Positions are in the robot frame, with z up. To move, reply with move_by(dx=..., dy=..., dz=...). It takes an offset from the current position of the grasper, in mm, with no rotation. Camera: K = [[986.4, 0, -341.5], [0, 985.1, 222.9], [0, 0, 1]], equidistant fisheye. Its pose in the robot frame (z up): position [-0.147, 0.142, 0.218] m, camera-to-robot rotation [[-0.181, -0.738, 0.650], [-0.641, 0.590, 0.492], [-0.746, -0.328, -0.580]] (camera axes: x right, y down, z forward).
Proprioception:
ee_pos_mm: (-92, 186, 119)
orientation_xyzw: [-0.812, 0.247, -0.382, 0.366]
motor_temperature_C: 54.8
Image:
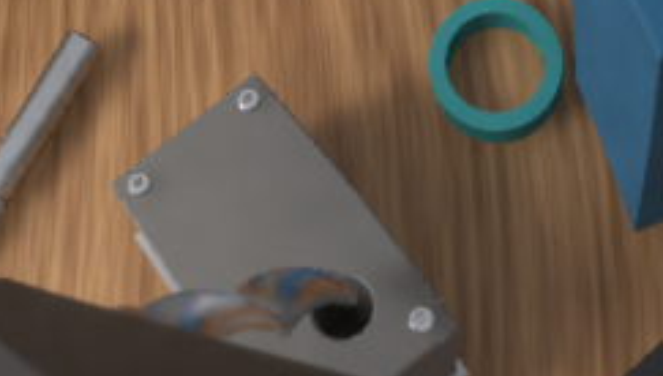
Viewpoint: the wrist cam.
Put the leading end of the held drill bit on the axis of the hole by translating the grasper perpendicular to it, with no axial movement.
move_by(dx=-1, dy=-1, dz=0)
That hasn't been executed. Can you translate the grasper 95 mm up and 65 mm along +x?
move_by(dx=65, dy=0, dz=95)
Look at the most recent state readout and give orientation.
[-0.812, 0.247, -0.382, 0.366]
